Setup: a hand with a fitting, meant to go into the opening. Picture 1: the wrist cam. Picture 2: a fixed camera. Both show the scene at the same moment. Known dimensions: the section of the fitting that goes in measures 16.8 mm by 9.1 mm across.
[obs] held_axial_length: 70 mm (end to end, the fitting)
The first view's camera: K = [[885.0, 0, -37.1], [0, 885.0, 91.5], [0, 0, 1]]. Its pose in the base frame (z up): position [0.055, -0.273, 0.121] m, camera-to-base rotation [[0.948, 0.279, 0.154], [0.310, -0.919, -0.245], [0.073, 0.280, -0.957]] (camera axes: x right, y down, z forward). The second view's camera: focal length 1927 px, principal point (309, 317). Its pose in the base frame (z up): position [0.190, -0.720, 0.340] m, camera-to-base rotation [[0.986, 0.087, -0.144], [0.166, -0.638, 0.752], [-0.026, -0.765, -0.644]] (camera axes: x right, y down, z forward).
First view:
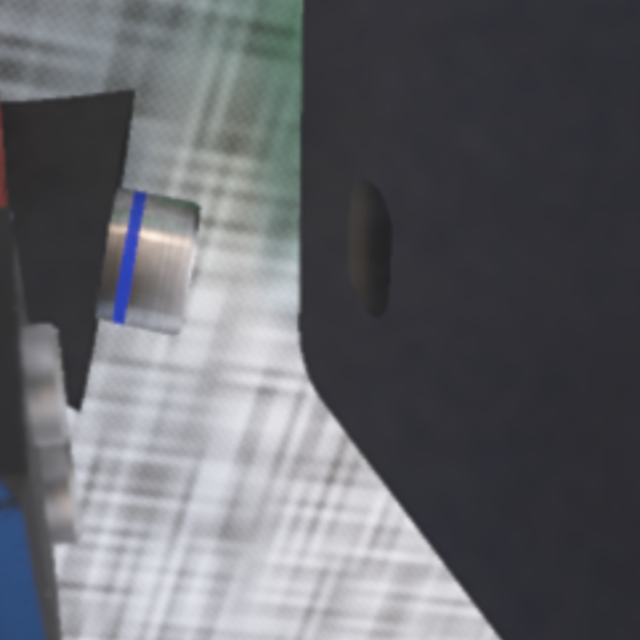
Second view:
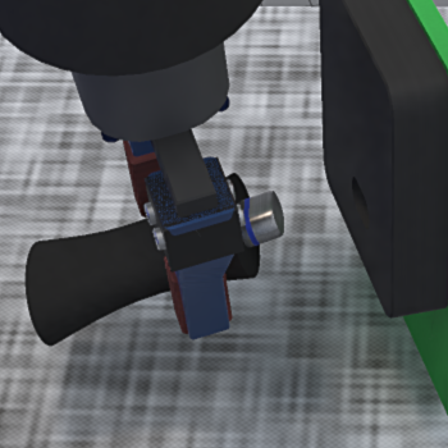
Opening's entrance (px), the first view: (369, 248)
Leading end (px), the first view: (189, 270)
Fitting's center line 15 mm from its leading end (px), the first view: (68, 244)
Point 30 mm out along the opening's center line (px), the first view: (131, 278)
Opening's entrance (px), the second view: (360, 202)
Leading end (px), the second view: (278, 212)
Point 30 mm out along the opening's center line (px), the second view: (253, 221)
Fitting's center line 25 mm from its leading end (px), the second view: (193, 241)
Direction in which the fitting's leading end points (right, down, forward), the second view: [0.93, -0.31, -0.20]
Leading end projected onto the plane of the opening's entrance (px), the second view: (359, 198)
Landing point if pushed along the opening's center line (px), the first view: (373, 247)
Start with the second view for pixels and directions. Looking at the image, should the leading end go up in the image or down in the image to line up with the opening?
Down
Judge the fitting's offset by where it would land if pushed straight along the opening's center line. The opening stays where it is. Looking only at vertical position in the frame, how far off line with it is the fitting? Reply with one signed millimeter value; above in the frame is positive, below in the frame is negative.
+1 mm
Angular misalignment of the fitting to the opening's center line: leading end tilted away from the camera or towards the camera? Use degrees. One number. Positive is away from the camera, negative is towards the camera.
-21
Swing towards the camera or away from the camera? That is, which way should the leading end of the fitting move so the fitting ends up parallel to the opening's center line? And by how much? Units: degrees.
21° away
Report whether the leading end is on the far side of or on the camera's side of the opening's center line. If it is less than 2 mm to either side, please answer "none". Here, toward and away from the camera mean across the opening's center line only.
none
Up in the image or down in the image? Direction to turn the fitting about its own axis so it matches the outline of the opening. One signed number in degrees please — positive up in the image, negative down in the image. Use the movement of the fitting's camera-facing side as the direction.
-8
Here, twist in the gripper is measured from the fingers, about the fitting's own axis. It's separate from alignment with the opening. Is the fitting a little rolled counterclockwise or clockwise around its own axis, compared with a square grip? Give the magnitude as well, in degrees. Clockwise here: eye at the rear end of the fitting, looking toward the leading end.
25° counterclockwise
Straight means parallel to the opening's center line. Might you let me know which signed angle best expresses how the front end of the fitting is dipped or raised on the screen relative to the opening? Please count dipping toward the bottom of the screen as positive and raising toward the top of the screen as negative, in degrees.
-9°
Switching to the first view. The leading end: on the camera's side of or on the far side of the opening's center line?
Camera's side
